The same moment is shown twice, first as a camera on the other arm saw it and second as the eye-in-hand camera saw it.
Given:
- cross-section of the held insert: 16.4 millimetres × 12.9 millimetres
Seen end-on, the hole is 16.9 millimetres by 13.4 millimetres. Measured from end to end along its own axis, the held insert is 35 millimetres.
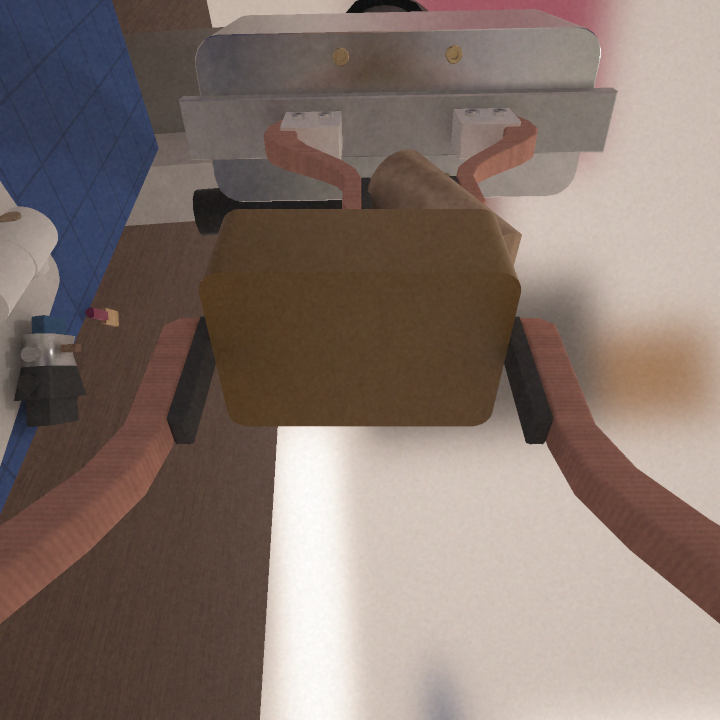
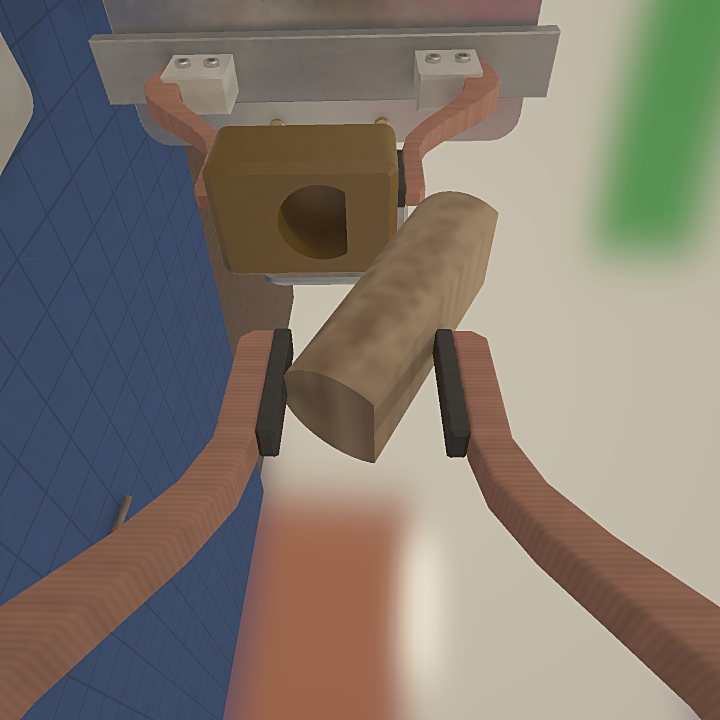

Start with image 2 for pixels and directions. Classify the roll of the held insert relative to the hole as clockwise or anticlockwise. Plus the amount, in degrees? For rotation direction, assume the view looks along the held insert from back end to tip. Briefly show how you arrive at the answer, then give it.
Across its tip, its midline runs from [421, 226] to [502, 254]
Matched to the hole, that would run from [421, 227] to [502, 253]
So it's rolled about 1° clockwise
=> Clockwise, 1 degree
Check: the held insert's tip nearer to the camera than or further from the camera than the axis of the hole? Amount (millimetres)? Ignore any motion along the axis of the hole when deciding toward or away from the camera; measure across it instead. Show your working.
Tip at [461, 240], hole at [321, 224]
Gap along the axis ≈ 23.6 mm
Pushed straight in, it lands at [445, 160]
Its miss has a component of 57.5 px nearer to the camera
Scale that way ≈ 4.82 px/mm
Offset = 57.5 / 4.82 = 11.9 mm
=> Nearer, 11.9 mm
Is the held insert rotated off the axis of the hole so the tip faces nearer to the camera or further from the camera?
Nearer
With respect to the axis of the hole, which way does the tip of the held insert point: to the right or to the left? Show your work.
Tip at [461, 240]
30 mm back along its center line: [360, 388]
If it were straight, that would be at [492, 399]
The difference has a component of 128.9 px to the left
At about 8.63 px/mm, that's 128.9 / 8.63 = 14.9 mm
Its back end leans asin(14.9 / 30) = 30° that way, so its tip points to the right
=> Right
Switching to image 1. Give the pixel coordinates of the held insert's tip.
[495, 270]
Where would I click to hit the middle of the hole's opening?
[382, 287]
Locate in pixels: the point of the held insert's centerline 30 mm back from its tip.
[410, 195]
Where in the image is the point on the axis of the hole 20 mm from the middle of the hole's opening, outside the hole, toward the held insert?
[378, 219]
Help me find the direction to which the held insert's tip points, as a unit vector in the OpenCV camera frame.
[0.49, 0.65, -0.57]
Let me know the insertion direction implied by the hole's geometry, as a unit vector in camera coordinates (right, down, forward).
[0.00, 0.68, -0.73]
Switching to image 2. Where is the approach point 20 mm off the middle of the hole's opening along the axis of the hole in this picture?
[315, 292]
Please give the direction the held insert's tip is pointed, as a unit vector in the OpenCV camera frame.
[0.50, -0.70, 0.51]
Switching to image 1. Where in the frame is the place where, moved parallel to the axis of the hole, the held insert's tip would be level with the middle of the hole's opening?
[521, 353]
